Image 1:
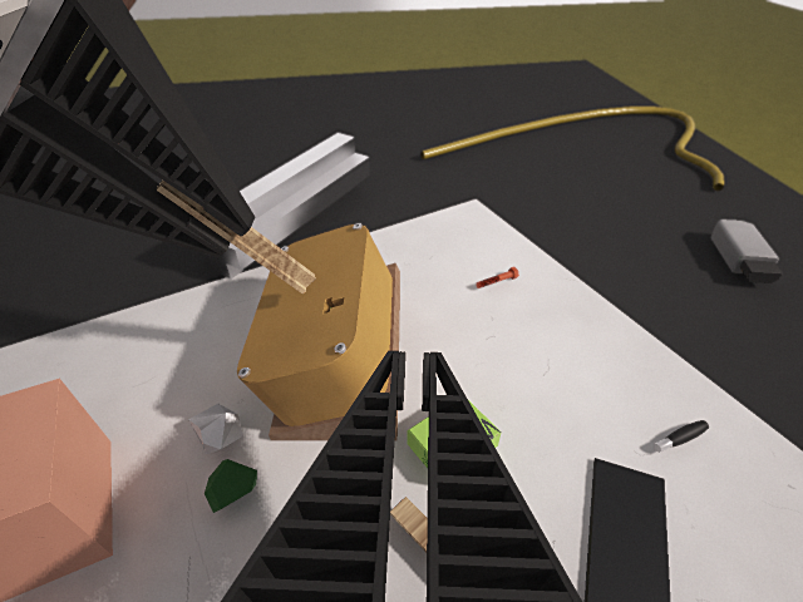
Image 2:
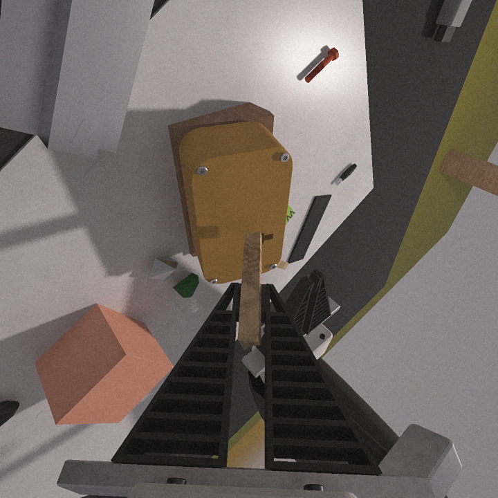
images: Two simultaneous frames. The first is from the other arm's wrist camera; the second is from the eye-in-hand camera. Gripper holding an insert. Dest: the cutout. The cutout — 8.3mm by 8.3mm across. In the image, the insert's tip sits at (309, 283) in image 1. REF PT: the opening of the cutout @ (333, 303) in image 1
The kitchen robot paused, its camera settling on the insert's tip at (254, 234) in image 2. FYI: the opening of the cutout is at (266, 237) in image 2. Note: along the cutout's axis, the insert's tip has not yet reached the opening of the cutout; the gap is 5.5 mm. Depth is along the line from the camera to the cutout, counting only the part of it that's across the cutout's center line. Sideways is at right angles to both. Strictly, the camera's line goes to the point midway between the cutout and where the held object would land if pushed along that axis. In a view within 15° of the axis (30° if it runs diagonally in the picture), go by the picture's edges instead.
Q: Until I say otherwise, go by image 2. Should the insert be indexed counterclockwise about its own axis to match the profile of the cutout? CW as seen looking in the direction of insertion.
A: No
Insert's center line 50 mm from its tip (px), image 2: (251, 316)
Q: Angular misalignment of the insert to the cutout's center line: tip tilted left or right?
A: Right
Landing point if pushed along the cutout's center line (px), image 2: (250, 228)
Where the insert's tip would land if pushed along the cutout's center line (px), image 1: (315, 292)
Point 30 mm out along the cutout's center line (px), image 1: (295, 244)
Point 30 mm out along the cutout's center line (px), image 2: (287, 276)
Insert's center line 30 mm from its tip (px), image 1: (246, 237)
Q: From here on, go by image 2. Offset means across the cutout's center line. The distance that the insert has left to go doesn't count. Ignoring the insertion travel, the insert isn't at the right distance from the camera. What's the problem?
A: It's too close to the camera.
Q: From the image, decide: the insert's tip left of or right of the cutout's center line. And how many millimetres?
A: Left, 4.9 mm
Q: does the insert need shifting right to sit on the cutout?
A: yes
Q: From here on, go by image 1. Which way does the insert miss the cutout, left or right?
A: left
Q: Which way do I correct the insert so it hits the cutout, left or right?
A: right
